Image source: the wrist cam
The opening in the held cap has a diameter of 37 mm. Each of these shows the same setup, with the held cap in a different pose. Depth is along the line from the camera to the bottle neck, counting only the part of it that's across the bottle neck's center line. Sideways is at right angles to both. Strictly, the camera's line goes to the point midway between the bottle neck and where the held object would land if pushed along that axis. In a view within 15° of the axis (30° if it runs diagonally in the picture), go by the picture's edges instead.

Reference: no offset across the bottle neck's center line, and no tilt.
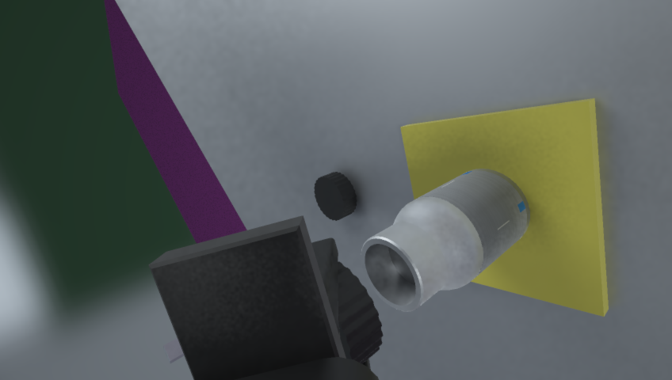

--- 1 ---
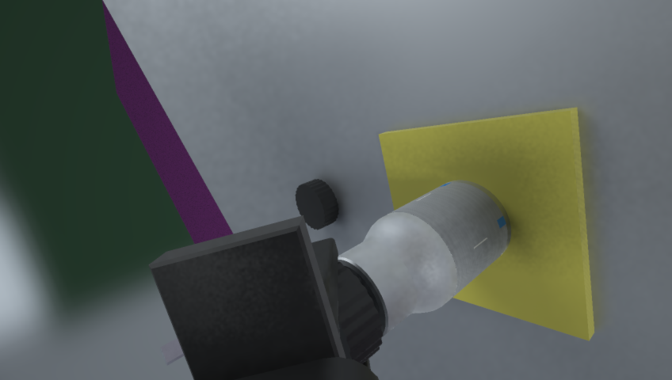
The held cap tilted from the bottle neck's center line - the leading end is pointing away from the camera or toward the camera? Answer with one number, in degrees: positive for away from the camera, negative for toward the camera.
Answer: 0
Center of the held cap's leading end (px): (343, 305)
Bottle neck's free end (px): (353, 298)
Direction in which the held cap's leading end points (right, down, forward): [0.76, -0.32, 0.57]
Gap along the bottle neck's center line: 5.5 mm

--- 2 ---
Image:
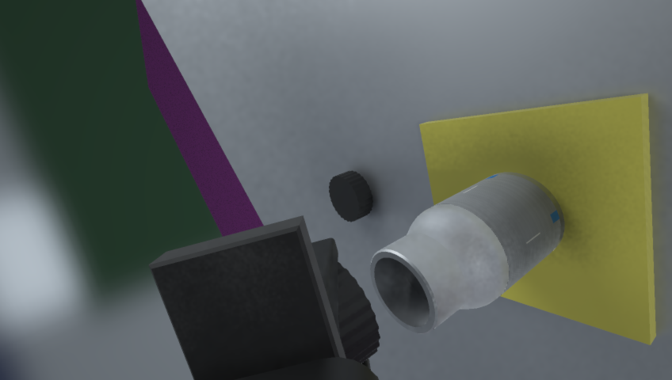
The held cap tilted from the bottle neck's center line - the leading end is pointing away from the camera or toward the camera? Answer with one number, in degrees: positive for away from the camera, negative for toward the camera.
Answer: 0
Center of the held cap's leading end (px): (343, 305)
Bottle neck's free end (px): (399, 292)
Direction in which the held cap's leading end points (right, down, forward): [0.80, -0.32, 0.52]
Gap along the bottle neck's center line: 19.3 mm

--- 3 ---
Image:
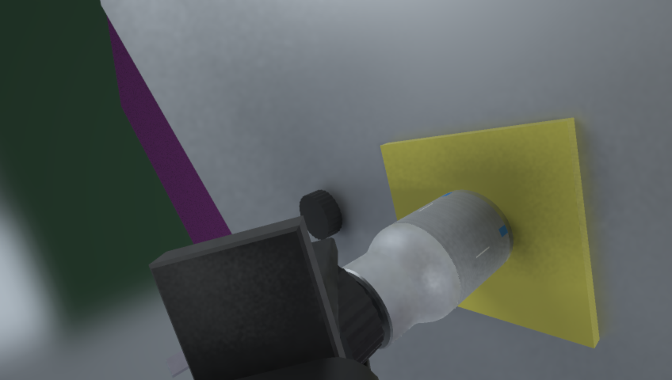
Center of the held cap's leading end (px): (343, 303)
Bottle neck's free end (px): (358, 309)
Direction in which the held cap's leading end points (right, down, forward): [0.72, -0.42, 0.55]
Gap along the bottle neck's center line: 6.6 mm

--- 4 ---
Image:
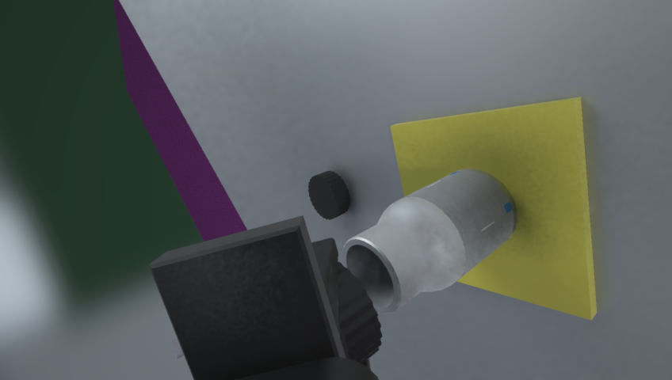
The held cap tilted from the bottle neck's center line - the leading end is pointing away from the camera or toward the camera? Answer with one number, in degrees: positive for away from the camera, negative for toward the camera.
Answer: 0
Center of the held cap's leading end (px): (343, 305)
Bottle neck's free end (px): (368, 276)
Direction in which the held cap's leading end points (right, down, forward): [0.77, -0.32, 0.56]
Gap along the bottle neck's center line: 19.0 mm

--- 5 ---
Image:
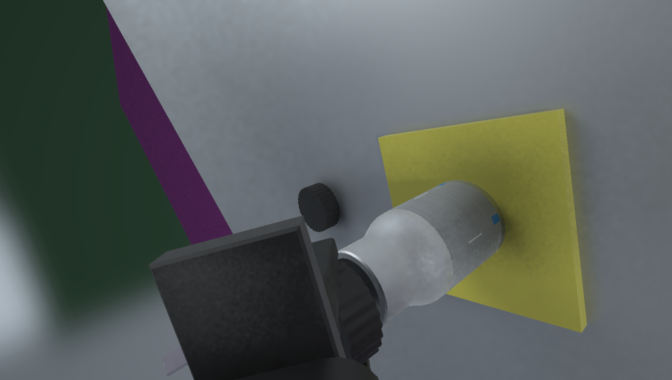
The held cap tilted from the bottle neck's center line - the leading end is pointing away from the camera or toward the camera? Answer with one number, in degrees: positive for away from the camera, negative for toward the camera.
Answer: +2
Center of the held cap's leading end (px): (344, 306)
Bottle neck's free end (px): (354, 290)
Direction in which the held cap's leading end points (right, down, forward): [0.76, -0.26, 0.60]
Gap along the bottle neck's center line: 10.8 mm

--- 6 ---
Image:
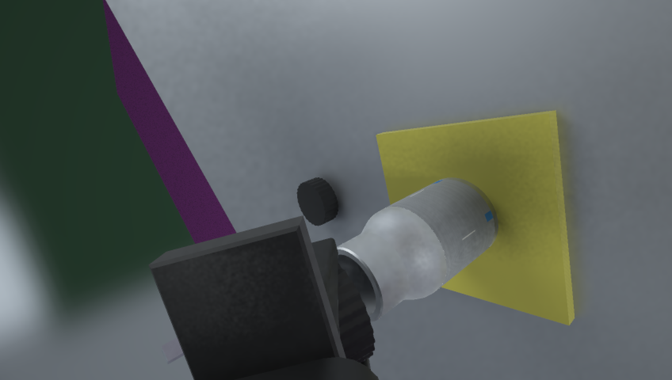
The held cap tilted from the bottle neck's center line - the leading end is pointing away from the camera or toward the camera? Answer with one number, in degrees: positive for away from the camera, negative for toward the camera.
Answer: -8
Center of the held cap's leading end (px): (343, 305)
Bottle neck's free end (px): (351, 285)
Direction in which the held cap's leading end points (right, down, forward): [0.86, -0.30, 0.42]
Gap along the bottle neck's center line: 14.0 mm

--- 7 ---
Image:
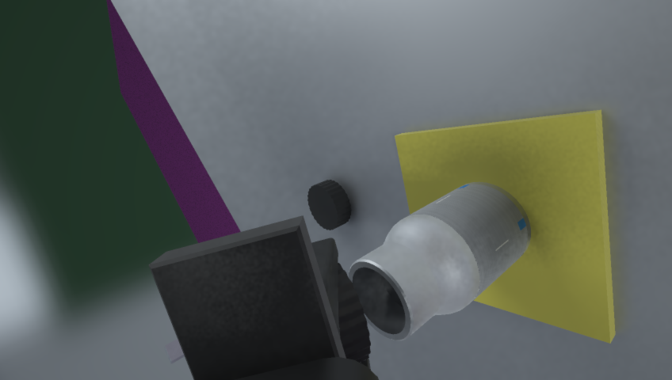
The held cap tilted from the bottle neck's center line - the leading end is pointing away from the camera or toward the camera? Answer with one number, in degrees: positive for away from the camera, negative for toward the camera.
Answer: -10
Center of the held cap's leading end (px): (343, 306)
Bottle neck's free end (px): (376, 300)
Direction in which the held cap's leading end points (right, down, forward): [0.90, -0.25, 0.36]
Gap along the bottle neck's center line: 13.2 mm
